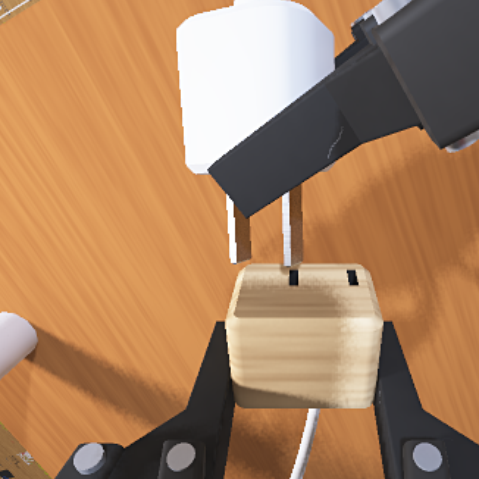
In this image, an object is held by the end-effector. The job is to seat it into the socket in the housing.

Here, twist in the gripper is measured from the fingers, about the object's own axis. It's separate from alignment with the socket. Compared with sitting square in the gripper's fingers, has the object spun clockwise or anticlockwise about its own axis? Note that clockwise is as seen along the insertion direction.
clockwise
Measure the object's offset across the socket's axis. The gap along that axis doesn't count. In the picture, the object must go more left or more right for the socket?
More right
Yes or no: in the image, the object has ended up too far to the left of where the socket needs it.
Yes
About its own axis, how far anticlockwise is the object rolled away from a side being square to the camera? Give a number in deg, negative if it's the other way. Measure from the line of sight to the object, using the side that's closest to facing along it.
-29
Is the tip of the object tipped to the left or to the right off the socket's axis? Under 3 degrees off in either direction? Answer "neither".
neither
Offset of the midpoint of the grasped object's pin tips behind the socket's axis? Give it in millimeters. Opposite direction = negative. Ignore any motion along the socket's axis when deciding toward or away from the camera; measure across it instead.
0.9
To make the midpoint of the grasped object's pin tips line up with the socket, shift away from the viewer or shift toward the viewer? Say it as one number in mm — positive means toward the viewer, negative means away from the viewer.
0.9
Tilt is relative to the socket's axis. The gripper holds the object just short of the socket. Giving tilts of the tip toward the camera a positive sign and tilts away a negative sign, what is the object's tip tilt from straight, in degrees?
+19°
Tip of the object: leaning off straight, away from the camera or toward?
Toward
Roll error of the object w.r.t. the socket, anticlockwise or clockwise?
clockwise
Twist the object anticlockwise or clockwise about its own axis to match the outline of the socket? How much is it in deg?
23 degrees anticlockwise
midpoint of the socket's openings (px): (323, 277)
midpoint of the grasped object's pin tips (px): (267, 263)
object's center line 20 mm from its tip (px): (262, 166)
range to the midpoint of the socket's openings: 8.9 cm
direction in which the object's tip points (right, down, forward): [0.03, 0.98, 0.19]
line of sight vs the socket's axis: 59 degrees
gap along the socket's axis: 3.2 mm
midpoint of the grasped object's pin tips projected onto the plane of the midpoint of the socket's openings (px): (267, 276)
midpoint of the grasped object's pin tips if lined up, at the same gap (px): (323, 264)
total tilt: 19 degrees
